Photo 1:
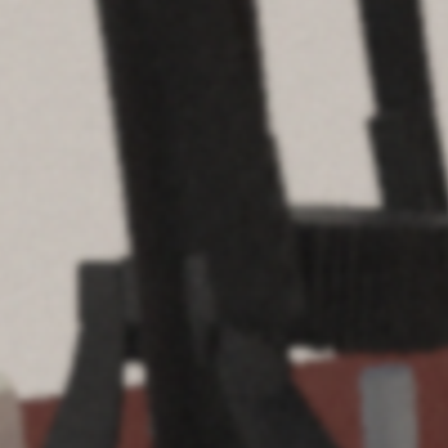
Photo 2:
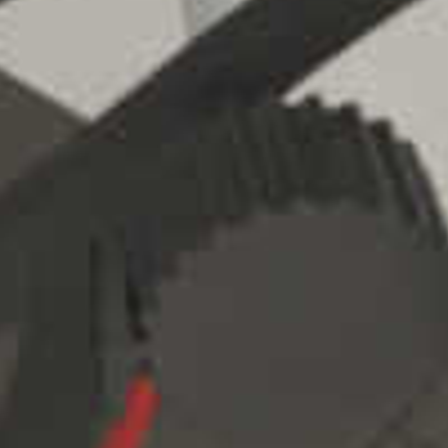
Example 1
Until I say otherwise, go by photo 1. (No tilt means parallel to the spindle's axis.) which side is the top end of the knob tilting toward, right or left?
right
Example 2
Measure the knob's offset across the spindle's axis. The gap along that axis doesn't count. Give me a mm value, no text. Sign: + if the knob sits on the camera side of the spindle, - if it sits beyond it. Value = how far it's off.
-3.7
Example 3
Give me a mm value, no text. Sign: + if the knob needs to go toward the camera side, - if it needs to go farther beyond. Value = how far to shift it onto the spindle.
3.7
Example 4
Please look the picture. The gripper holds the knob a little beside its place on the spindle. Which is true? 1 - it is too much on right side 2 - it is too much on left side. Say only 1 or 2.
2
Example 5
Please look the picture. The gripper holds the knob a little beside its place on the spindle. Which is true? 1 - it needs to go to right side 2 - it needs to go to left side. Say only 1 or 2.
1
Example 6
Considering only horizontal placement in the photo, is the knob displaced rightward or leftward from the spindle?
It's displaced leftward.
